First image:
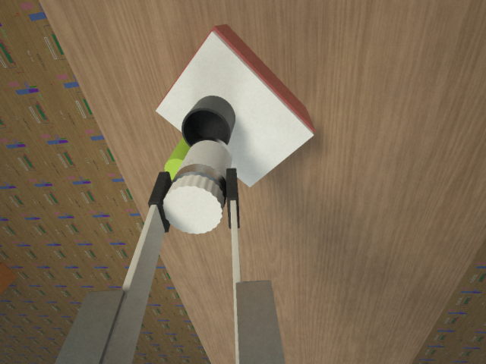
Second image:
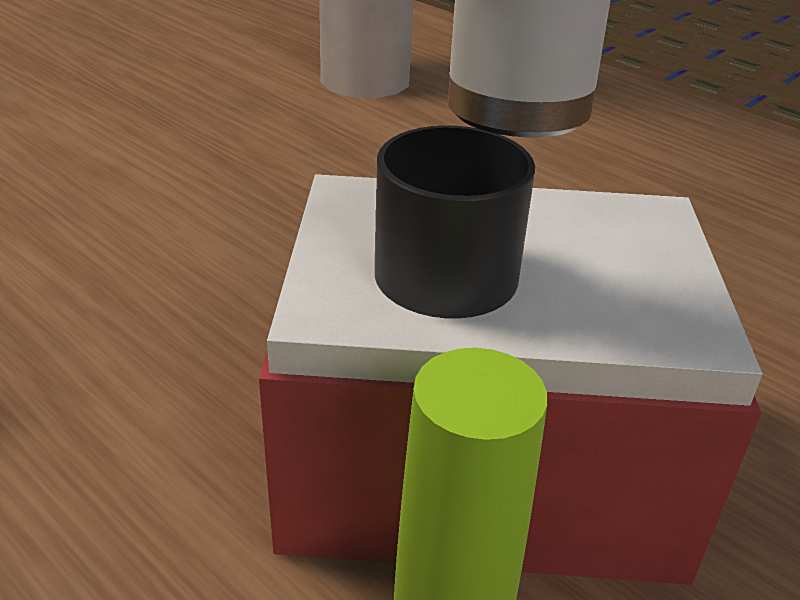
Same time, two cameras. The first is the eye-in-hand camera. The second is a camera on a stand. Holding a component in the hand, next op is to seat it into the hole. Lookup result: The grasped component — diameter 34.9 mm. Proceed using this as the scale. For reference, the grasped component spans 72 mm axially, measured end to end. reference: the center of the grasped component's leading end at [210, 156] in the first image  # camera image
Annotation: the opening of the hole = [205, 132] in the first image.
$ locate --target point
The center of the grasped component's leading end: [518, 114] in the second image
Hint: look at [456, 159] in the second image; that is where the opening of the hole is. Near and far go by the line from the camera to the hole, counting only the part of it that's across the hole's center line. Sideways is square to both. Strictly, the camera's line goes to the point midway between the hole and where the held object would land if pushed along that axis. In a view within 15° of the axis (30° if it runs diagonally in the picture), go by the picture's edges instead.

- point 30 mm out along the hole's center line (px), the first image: [197, 148]
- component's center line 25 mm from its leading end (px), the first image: [205, 171]
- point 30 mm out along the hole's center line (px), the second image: [465, 47]
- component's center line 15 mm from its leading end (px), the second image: [525, 53]
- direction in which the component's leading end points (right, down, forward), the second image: [-0.04, 0.85, 0.52]
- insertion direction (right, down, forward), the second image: [-0.04, 0.80, 0.60]
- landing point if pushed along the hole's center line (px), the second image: [510, 173]
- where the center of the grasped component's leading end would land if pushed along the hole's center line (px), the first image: [214, 147]
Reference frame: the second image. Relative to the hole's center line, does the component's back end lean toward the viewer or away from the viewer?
away
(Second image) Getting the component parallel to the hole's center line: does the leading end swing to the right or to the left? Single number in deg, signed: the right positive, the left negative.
-0.4
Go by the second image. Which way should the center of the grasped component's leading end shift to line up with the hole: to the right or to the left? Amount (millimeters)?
left, 14.4 mm
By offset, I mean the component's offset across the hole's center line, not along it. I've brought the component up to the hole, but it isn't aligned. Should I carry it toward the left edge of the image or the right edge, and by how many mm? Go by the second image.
The left edge, 14.4 mm
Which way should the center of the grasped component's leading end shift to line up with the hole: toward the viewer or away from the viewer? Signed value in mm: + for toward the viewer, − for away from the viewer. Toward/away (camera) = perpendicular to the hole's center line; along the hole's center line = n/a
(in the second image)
-4.8
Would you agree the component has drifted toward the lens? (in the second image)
Yes
